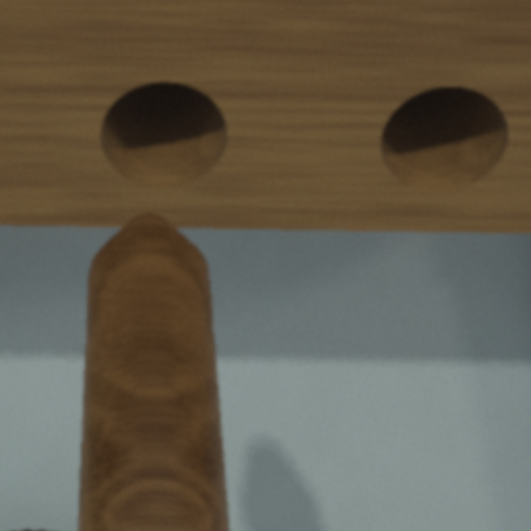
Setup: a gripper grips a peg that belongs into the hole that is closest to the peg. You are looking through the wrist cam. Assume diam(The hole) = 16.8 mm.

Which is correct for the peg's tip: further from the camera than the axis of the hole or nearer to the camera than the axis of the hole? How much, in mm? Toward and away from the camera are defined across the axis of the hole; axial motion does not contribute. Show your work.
Tip at x=148, y=232, hole at x=163, y=136
Gap along the axis ≈ 24.9 mm
Pushed straight in, it lands at x=146, y=115
Its miss has a component of 21.5 px nearer to the camera
Scale that way ≈ 6.4 px/mm
Offset = 21.5 / 6.4 = 3.4 mm
Answer: 3.4 mm nearer
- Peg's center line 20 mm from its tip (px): x=150, y=354
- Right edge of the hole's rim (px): x=227, y=134
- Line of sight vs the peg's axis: 38°
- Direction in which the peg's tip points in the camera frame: [0.00, -0.46, 0.89]
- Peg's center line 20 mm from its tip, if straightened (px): x=150, y=354
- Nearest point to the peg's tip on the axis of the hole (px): x=168, y=255
